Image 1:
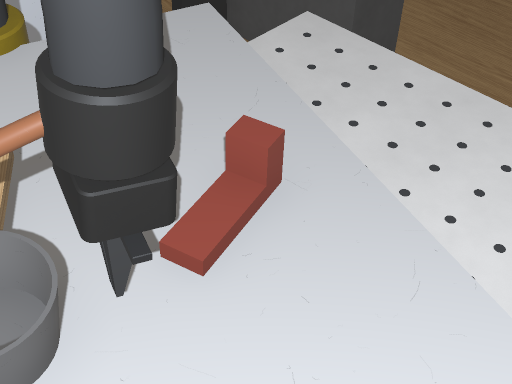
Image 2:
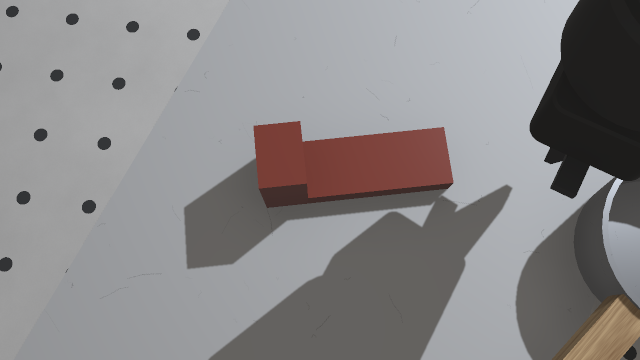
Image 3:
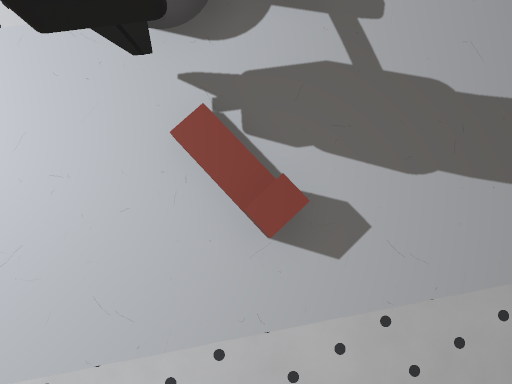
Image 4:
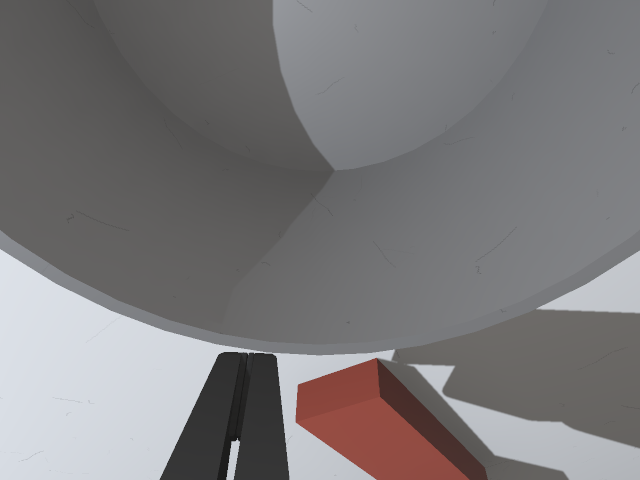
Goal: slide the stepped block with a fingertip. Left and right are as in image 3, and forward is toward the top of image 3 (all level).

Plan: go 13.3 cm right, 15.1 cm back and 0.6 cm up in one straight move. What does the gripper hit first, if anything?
The stepped block
